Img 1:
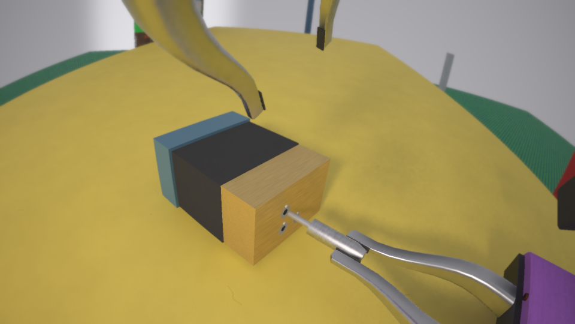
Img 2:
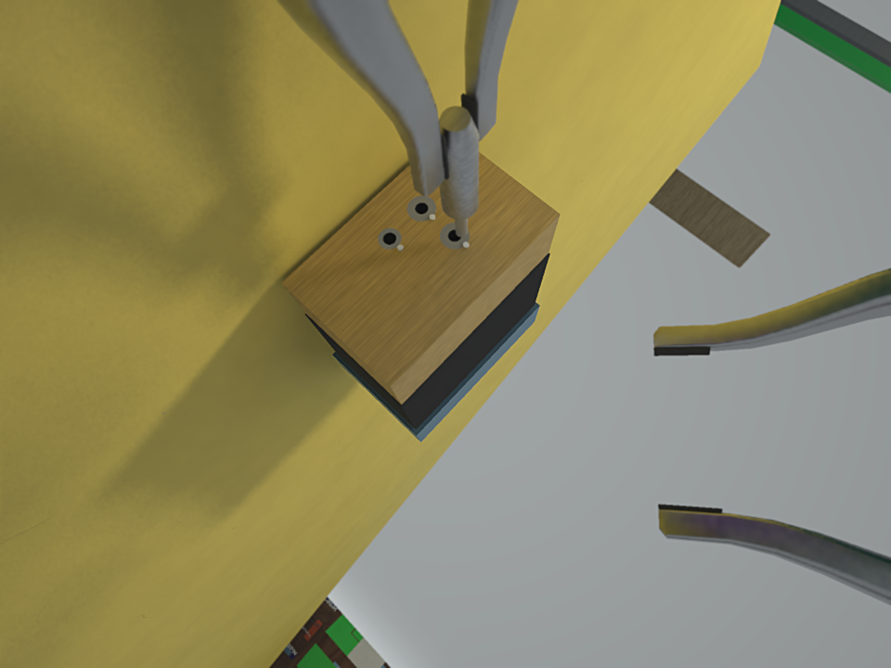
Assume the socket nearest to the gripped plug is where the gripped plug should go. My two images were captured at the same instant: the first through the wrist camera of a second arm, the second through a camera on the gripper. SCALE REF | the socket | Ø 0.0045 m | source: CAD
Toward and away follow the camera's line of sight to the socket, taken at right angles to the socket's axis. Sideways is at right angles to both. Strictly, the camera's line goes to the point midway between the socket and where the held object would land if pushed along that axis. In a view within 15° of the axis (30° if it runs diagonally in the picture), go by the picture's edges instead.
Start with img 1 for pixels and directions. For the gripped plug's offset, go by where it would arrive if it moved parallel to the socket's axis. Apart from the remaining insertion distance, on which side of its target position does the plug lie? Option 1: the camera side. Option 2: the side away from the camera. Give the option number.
1
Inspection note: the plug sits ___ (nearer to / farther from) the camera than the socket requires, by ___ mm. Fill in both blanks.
Nearer to, 2 mm
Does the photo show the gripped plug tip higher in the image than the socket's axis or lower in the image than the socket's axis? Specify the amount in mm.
1 mm higher
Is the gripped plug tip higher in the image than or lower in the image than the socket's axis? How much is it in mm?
1 mm higher
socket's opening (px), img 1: (285, 212)
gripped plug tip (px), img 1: (288, 212)
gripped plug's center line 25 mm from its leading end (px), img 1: (320, 232)
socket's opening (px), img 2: (454, 235)
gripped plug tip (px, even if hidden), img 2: (461, 232)
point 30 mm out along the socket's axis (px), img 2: (451, 184)
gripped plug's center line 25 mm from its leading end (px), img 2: (459, 190)
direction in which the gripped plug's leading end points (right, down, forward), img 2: [0.05, 0.30, 0.95]
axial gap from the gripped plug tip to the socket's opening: 3 mm
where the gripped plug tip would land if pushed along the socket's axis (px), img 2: (461, 237)
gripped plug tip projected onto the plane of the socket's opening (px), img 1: (284, 210)
